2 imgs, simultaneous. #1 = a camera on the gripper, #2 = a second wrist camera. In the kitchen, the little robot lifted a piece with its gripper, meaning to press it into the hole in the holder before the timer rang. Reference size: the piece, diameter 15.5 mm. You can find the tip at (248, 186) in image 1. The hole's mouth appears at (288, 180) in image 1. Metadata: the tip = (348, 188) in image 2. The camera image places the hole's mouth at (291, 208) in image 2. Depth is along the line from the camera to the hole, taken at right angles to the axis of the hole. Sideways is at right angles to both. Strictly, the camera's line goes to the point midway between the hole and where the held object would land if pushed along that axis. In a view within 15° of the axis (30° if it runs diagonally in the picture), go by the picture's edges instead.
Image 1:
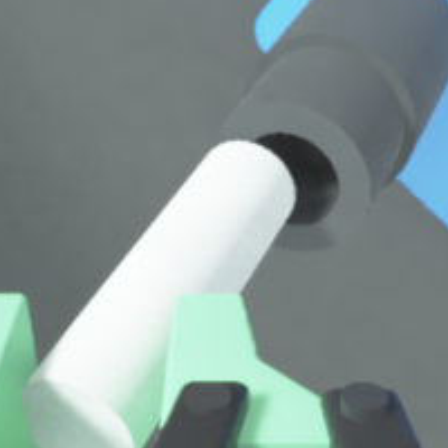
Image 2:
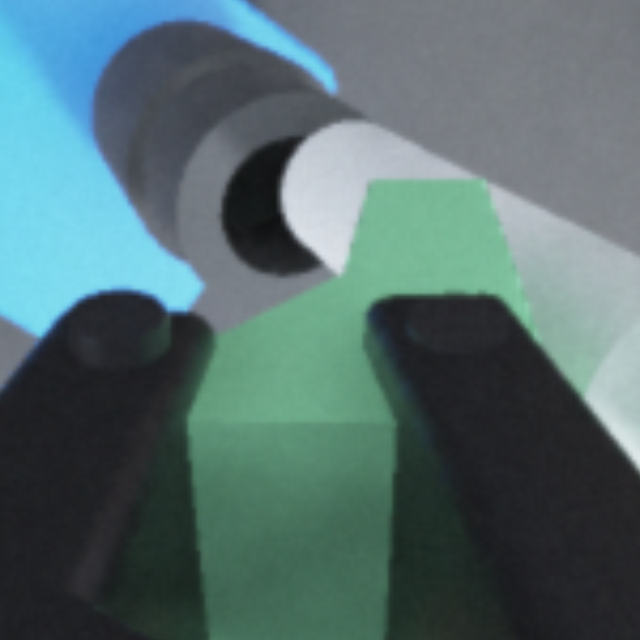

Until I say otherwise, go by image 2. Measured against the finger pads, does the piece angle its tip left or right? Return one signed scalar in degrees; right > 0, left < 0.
-21
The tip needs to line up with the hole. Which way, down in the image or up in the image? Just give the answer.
Down
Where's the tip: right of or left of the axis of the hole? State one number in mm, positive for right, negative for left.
6.3
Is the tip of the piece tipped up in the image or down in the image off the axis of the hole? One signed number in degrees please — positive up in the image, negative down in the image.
0
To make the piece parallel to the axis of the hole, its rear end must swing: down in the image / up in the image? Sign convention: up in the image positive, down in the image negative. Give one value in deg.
0
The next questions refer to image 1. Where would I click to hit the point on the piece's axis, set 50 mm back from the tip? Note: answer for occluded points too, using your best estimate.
(95, 400)
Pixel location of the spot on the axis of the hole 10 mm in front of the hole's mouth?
(265, 215)
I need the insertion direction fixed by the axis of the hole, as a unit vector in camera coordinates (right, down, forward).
[0.36, -0.64, 0.68]
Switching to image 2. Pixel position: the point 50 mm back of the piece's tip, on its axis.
(624, 374)
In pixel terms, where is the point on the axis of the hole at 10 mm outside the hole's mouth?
(324, 235)
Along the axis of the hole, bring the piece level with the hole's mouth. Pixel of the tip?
(344, 186)
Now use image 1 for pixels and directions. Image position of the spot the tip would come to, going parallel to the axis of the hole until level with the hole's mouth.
(250, 182)
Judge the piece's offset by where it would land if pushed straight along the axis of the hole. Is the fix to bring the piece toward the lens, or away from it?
Toward the lens, 4.6 mm.
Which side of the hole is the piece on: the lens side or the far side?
the far side
